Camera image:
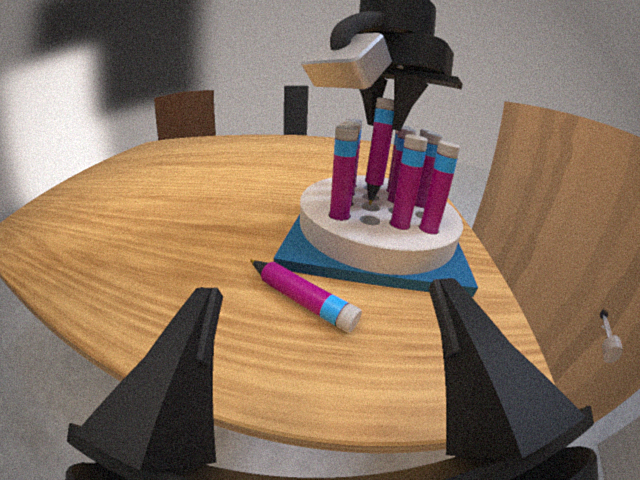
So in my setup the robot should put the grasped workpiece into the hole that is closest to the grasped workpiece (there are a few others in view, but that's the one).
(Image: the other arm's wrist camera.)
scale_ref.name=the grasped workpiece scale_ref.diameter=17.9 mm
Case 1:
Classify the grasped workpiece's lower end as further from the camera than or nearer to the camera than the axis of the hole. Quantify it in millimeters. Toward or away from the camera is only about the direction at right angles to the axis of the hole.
Unclear from this view: somewhere between 3.0 mm nearer and 7.0 mm further. A closer look or another angle would help.

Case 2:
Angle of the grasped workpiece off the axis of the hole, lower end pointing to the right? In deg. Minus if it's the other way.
-2.2

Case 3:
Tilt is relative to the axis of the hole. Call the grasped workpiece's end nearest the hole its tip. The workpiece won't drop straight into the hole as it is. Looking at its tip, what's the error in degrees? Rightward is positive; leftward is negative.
-2.2°

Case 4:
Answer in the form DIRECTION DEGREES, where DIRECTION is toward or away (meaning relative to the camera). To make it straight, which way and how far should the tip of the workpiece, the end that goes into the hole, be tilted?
away 4.7

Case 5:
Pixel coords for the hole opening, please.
[370, 206]

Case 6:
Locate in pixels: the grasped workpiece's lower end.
[369, 204]

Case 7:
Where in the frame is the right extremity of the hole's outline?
[380, 208]

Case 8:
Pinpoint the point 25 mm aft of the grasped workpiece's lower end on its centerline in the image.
[374, 180]

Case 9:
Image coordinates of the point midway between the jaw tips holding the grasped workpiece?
[383, 127]

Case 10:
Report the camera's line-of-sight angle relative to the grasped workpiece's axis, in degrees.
71.0°

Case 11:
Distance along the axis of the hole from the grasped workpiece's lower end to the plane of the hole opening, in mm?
2.6 mm

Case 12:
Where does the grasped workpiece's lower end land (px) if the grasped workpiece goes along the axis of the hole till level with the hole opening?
[369, 207]

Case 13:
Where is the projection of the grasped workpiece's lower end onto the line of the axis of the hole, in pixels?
[370, 204]
